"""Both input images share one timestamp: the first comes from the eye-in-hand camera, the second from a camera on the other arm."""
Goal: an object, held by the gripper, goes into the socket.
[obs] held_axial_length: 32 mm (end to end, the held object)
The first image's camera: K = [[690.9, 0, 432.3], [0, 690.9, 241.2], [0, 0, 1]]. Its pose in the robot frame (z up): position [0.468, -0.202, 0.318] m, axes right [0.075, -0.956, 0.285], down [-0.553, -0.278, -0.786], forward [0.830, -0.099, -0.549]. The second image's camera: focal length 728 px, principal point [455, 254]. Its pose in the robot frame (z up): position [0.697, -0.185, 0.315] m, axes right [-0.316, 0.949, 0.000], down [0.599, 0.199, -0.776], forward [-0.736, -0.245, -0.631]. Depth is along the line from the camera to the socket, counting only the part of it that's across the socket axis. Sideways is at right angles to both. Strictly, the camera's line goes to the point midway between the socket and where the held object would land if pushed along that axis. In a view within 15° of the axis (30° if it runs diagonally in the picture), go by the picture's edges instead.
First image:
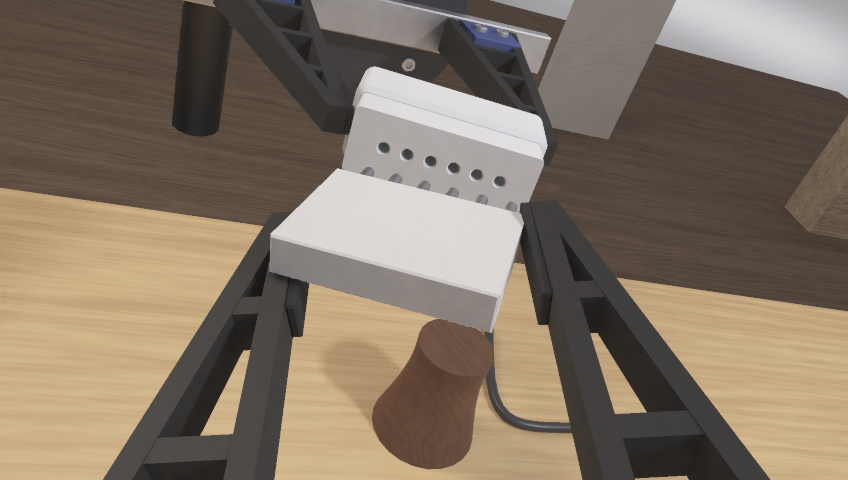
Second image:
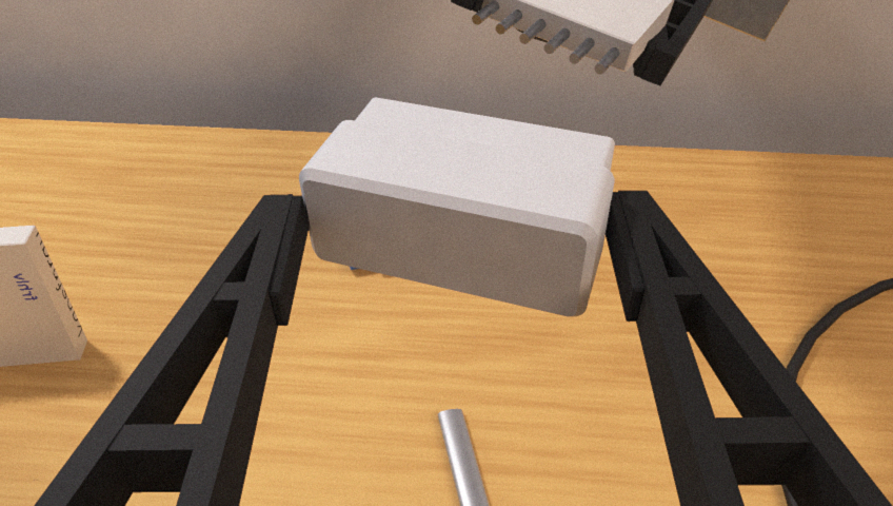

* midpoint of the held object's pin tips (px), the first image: [439, 189]
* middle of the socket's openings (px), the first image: [441, 165]
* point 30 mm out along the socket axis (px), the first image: [433, 236]
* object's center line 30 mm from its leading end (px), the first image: [384, 276]
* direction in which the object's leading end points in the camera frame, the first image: [0.25, -0.45, 0.85]
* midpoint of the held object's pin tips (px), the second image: [536, 43]
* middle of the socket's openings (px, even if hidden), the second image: [487, 155]
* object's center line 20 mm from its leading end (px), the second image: [579, 5]
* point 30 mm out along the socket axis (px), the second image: [531, 70]
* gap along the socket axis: 2.67 cm
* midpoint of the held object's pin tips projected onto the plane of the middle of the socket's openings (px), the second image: [496, 119]
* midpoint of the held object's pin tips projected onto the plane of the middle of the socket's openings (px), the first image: [445, 132]
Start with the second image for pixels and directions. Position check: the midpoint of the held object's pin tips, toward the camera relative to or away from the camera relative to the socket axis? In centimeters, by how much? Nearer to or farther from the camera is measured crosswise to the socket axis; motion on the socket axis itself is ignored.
toward, 0.73 cm
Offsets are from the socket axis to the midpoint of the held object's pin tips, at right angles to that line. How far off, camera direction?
7.3 mm too close to the camera.
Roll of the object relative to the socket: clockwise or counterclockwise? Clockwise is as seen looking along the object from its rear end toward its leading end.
counterclockwise
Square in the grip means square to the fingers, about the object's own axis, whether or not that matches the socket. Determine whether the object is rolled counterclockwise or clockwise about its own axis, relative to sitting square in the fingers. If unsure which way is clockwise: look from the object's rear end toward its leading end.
clockwise
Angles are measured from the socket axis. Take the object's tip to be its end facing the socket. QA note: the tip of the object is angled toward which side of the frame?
Left
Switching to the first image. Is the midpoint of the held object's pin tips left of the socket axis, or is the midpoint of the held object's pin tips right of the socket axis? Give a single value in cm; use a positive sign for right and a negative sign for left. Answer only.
0.00
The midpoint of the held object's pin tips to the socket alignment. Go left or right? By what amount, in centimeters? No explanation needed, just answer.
0.00 cm
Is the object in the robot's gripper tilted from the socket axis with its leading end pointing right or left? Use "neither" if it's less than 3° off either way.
right
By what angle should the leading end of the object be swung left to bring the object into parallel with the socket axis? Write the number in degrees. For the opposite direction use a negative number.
+11.6
